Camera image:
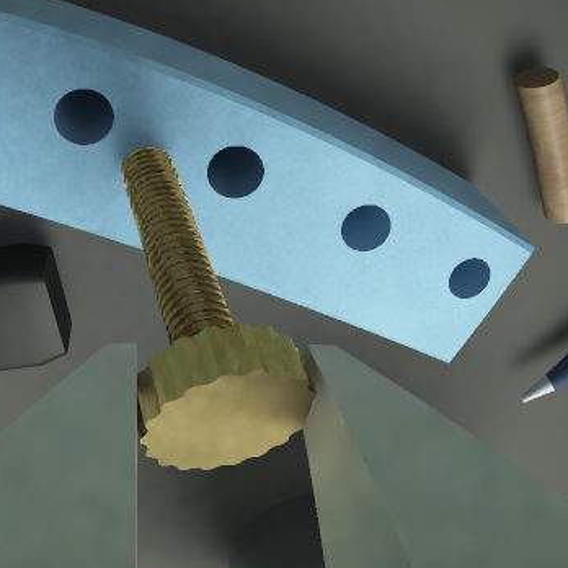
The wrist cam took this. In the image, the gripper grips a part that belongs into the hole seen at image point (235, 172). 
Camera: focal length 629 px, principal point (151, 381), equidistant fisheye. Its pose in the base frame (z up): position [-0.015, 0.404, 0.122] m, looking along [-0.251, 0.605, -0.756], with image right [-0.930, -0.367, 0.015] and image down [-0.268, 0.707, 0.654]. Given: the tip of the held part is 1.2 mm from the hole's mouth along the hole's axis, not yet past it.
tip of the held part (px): (146, 166)
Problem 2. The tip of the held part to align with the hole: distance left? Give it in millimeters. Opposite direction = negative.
-13
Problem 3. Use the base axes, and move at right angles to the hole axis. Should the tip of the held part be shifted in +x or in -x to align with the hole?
-x
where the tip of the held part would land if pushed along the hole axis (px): (146, 163)
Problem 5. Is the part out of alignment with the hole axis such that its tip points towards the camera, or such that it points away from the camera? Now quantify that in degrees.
16° towards
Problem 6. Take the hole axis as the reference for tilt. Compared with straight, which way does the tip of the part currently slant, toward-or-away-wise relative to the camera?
Toward the camera
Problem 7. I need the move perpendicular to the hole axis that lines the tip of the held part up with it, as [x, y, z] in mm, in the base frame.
[-13.4, -3.8, 0.0]
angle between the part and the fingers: 17°
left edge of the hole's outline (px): (207, 177)
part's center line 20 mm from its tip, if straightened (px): (147, 224)
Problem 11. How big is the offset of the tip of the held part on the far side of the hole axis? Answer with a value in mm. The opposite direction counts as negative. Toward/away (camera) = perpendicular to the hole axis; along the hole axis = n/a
-4
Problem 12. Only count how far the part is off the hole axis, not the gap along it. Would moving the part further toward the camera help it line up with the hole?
No
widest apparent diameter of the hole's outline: 57 px
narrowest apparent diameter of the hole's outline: 52 px
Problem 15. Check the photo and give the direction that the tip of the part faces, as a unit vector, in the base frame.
[0.26, -0.16, -0.95]
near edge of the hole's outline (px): (231, 146)
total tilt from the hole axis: 17°
